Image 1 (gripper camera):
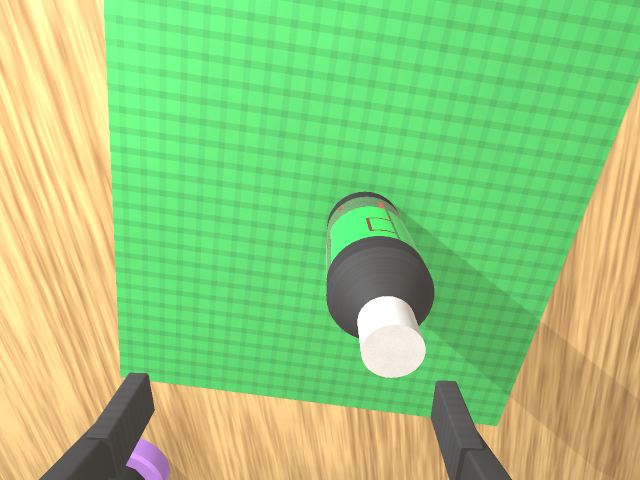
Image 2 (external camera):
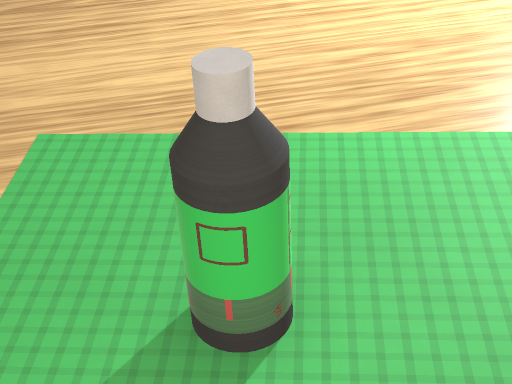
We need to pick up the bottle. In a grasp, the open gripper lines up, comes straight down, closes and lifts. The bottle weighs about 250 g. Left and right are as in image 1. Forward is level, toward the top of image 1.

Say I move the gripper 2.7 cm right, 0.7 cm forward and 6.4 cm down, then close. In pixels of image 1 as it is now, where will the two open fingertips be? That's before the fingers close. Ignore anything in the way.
[260, 283] and [458, 287]

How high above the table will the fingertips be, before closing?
13.8 cm

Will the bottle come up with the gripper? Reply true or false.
false

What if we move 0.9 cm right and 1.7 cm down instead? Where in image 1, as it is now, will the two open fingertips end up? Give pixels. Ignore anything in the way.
[194, 358] and [445, 364]

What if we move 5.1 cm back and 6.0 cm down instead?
[214, 387] and [394, 391]
